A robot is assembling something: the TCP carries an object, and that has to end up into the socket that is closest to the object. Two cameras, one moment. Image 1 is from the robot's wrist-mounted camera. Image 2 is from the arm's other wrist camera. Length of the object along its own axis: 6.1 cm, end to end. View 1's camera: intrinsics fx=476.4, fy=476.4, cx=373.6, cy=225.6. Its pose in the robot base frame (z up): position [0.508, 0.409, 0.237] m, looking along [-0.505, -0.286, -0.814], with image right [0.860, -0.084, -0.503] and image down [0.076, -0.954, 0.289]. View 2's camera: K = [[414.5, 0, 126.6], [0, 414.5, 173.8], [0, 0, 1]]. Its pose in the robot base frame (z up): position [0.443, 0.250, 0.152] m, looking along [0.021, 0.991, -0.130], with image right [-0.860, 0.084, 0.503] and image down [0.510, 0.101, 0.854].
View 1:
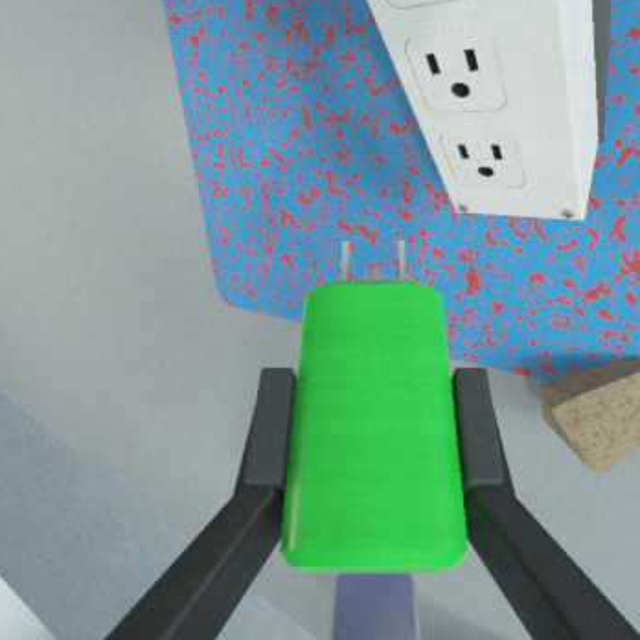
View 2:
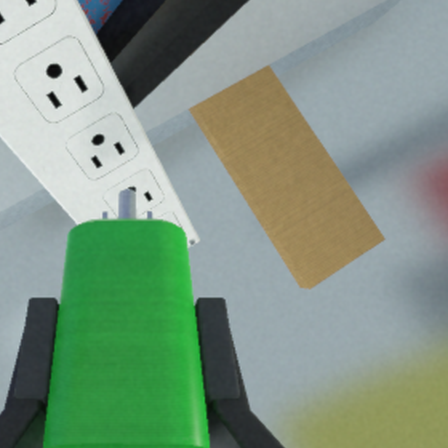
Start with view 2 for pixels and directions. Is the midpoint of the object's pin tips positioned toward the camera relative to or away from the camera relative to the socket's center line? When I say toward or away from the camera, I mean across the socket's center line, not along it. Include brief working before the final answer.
View 2: tip at (127, 206), socket at (61, 82)
View 1: tip at (373, 259), socket at (456, 75)
Let g be the gap along the axis, d the offset away from view 2's camera, and s the offset to the right in view 2
s ≈ 0.6 mm
In view 2 it looks 38.3 mm out along the axis: 0.49 g + 0.87 d = 38.3
In view 1 it looks 46.1 mm out along the axis: 0.68 g - 0.66 d + 0.34 s = 46.1
Solving: g = 71.3 mm, d = 3.9 mm
So: Away

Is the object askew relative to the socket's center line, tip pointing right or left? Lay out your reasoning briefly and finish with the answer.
Tip at (127, 206)
50 mm back along its center line: (126, 403)
If it were straight, that would be at (215, 375)
The difference has a component of 92.9 px left
At about 5.02 px/mm, that's 92.9 / 5.02 = 18.5 mm
Its rear end leans asin(18.5 / 50) = 22° that way, so its tip points right
So: Right

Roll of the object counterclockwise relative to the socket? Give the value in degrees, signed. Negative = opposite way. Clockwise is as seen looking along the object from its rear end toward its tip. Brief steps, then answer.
Across its tip, its midline runs from (102, 206) to (152, 206)
Matched to the socket, that would run from (104, 211) to (151, 200)
So it's rolled about 22° clockwise
So: -22

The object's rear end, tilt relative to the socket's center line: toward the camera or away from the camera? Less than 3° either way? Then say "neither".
neither

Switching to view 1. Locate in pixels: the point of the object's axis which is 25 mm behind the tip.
(373, 358)

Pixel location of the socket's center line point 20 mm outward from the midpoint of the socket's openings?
(438, 120)

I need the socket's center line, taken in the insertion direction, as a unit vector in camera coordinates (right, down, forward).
[0.35, -0.81, 0.47]

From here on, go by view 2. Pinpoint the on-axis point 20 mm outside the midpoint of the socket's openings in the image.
(74, 107)

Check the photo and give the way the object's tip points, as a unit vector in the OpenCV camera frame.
[0.00, -0.75, 0.66]

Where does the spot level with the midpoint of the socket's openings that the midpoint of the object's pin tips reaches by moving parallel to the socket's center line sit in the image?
(66, 88)

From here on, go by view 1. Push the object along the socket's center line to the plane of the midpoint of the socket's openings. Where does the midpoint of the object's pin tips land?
(452, 66)
